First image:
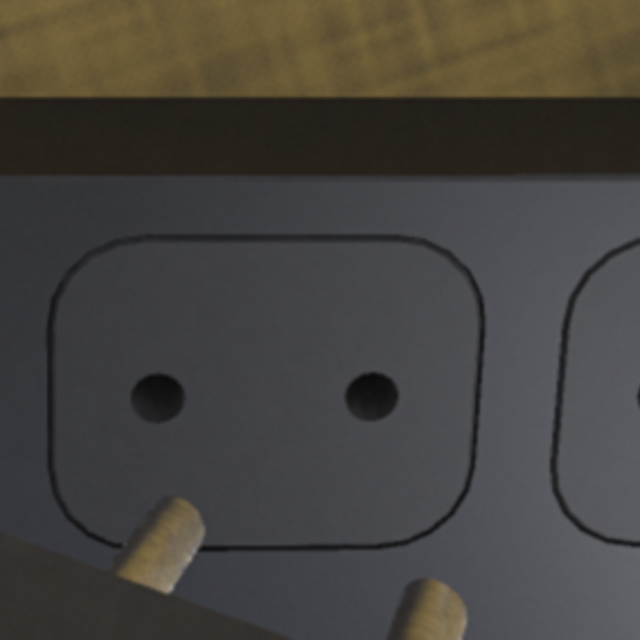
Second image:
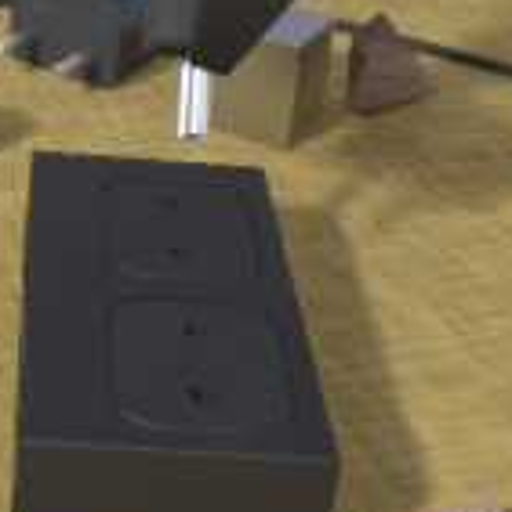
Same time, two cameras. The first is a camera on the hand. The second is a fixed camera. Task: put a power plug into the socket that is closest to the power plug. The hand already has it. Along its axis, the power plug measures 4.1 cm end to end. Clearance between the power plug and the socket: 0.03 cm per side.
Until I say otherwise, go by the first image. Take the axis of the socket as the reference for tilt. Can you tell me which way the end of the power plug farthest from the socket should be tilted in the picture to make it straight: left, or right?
Right
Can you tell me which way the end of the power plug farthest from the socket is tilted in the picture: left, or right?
Left
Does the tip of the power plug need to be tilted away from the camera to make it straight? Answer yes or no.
no
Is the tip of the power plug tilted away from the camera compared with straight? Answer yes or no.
yes
